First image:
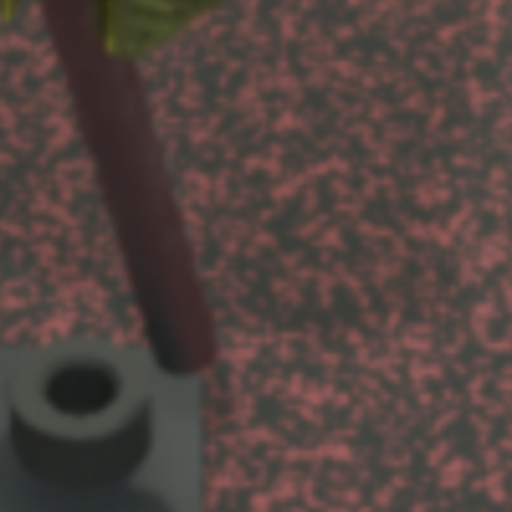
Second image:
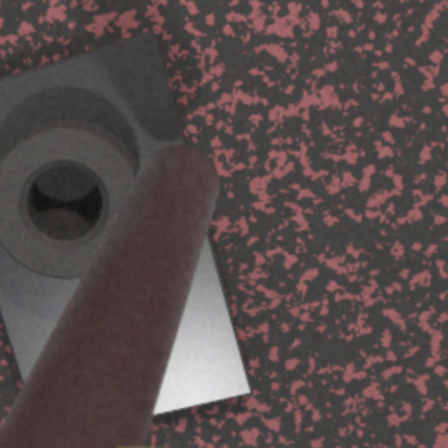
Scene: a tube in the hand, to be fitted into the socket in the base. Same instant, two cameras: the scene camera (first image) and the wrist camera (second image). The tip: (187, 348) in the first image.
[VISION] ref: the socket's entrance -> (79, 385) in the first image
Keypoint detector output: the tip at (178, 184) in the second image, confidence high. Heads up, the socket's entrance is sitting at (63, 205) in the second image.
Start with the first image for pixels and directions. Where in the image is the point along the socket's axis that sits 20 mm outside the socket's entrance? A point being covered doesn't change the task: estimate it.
(76, 305)
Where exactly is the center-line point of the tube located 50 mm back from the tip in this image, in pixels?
(129, 159)
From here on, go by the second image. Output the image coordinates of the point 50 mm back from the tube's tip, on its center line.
(119, 326)
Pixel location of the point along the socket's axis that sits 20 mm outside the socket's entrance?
(52, 231)
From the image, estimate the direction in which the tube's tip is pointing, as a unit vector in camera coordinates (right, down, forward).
[0.30, -0.37, 0.88]
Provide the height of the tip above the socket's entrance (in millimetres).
9.4 mm
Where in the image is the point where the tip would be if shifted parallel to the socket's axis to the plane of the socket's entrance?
(177, 174)
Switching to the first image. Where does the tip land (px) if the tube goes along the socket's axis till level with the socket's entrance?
(187, 385)
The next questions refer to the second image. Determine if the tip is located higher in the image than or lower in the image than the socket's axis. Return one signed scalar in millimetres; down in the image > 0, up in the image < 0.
-5.8
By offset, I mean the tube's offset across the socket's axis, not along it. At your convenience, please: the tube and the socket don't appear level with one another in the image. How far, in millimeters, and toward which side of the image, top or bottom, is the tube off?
Toward the top, 5.8 mm
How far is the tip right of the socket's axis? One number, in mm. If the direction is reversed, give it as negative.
18.4
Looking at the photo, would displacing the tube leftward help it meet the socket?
Yes
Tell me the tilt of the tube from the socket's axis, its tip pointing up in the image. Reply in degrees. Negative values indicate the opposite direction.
8.7
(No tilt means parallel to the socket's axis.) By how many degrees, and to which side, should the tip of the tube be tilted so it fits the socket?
8.3° to the left
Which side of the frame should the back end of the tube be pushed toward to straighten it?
Right
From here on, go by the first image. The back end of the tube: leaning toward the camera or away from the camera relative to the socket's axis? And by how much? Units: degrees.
toward, 5.5 degrees
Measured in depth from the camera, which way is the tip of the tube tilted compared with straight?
Away from the camera
